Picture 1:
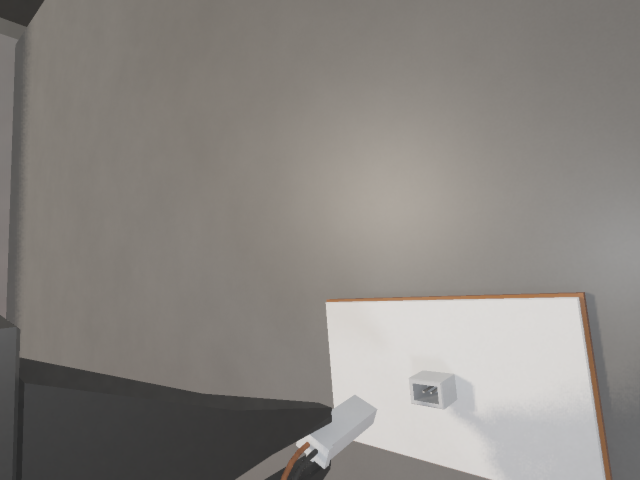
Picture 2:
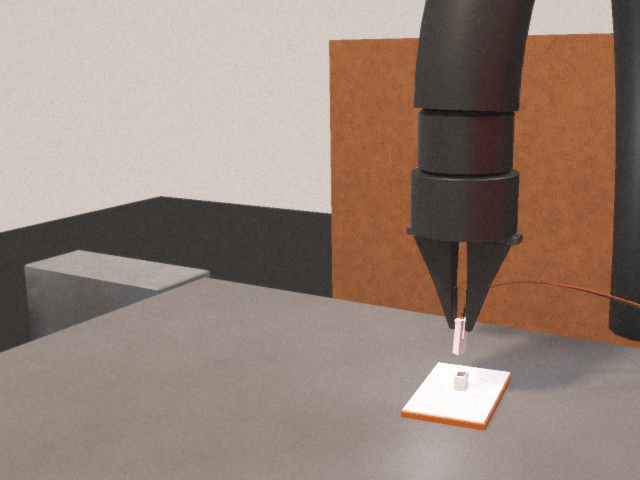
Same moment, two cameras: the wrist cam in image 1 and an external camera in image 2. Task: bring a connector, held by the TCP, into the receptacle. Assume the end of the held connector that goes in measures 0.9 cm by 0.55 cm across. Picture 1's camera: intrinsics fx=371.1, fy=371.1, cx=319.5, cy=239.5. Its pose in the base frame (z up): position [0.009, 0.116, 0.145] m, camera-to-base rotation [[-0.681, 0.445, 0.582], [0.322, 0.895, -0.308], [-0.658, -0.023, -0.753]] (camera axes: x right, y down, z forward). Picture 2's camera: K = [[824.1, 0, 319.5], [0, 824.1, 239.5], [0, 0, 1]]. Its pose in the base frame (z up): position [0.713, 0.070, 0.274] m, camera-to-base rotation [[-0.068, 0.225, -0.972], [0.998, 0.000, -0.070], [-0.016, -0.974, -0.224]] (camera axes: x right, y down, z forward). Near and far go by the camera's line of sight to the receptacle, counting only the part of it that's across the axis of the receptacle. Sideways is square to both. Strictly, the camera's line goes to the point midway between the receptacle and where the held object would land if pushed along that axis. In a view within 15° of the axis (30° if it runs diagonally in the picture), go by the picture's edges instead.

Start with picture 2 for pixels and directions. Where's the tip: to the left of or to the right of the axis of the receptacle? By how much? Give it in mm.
Left, 2.3 mm

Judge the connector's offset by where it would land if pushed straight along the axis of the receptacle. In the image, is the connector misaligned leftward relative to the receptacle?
Yes

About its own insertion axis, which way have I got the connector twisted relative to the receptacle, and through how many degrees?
Clockwise, through 24 degrees.

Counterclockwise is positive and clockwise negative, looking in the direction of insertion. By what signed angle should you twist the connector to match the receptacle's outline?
+24°

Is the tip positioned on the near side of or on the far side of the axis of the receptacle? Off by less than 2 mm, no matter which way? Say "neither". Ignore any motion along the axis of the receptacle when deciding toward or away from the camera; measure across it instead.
Near side

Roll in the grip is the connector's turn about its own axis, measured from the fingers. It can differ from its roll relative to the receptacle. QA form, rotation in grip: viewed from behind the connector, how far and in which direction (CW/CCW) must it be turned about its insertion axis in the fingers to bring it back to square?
17° CCW

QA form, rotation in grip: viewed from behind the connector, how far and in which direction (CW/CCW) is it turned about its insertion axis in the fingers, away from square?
17° CW

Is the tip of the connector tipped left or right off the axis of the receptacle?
Left

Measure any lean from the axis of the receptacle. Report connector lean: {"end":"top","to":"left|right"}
{"end":"top","to":"right"}

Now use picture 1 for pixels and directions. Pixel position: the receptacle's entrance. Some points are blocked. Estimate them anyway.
(425, 393)

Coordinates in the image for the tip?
(364, 408)

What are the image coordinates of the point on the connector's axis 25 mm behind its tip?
(318, 442)

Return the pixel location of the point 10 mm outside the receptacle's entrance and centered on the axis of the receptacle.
(412, 402)

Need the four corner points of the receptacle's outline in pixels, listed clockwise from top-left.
(412, 383), (437, 386), (439, 404), (414, 400)

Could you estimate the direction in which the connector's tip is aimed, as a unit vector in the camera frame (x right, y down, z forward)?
[0.61, -0.03, 0.79]

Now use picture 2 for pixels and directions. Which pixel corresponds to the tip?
(458, 353)

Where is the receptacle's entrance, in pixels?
(461, 373)

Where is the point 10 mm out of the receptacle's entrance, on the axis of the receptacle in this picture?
(461, 362)

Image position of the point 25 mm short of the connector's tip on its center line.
(461, 322)

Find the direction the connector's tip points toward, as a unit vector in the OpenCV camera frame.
[-0.06, 0.98, 0.19]

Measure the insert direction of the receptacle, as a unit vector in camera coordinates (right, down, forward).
[0.02, 0.97, 0.22]

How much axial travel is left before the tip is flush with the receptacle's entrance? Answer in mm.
21.8 mm

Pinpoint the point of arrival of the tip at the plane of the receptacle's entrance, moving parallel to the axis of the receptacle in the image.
(458, 379)

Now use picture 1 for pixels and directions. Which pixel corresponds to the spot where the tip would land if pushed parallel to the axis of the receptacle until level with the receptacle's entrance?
(397, 390)
